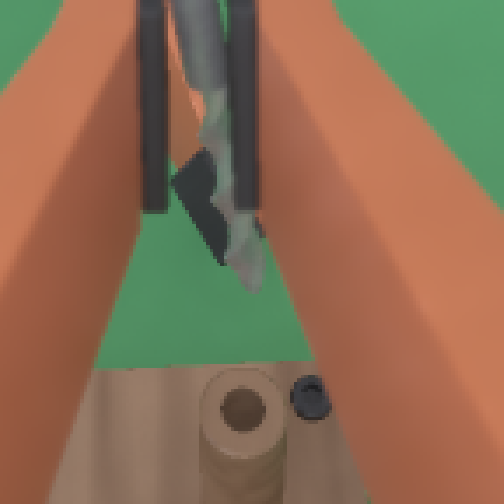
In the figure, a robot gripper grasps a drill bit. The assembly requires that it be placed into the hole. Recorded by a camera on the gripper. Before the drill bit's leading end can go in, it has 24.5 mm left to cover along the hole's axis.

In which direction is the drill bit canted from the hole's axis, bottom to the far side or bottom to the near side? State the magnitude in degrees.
Far side, 1.7°
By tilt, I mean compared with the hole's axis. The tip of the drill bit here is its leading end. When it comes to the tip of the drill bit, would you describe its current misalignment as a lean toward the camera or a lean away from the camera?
Away
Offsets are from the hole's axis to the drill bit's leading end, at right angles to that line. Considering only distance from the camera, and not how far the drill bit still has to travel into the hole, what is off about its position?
It is too far from the camera
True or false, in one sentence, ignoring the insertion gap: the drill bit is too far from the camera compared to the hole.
True, it is too far from the camera.
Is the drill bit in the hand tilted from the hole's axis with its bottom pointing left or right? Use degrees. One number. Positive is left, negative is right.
-6.3
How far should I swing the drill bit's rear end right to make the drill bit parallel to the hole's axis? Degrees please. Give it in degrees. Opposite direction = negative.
6.3
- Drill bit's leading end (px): (248, 276)
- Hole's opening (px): (243, 409)
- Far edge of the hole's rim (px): (243, 387)
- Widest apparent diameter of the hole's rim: 45 px
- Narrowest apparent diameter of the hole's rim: 44 px
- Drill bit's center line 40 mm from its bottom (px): (202, 42)
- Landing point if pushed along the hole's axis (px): (246, 391)
